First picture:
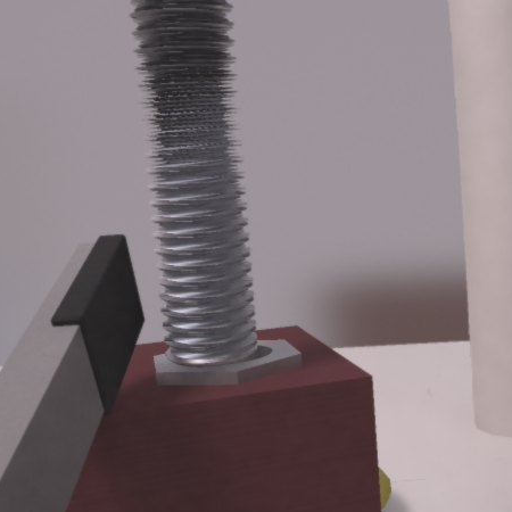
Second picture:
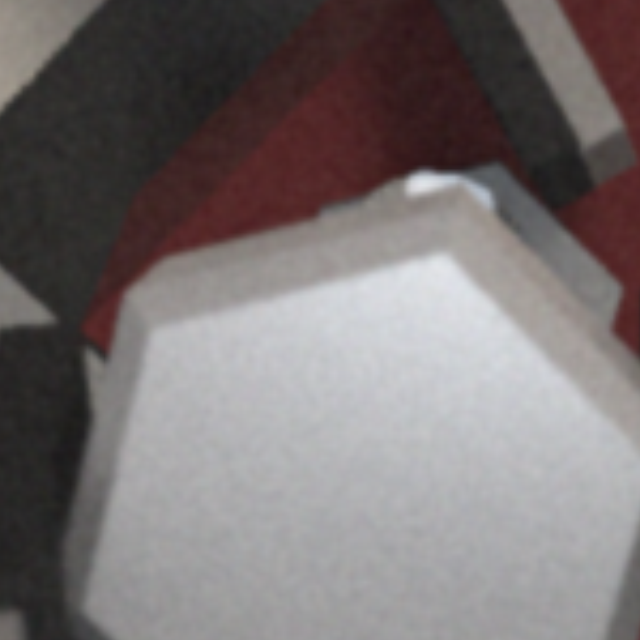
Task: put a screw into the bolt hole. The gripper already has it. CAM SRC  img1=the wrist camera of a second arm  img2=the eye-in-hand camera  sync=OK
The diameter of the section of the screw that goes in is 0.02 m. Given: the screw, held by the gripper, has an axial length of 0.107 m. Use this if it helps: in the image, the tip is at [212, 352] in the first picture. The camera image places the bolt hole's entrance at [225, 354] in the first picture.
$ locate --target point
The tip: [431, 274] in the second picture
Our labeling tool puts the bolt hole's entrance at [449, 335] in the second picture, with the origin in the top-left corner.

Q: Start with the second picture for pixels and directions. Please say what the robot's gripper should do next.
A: Tilt the screw's back end 4° right and 5° down in the image, pivoting on its tip. Shift the screw 2 mm right and 7 mm down in the image. Then push it straight in.
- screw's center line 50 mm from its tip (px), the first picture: [191, 113]
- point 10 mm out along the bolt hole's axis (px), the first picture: [221, 310]
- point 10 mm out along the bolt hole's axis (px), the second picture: [455, 360]
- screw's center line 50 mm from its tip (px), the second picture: [410, 359]
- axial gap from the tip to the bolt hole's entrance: 2 mm
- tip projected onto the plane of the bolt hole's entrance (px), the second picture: [430, 269]
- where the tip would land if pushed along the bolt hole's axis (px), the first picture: [213, 362]
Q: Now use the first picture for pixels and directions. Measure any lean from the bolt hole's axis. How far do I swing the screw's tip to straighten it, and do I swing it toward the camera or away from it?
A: 7°, toward the camera
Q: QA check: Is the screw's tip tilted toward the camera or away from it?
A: The tip is tilted 7° away from the camera.
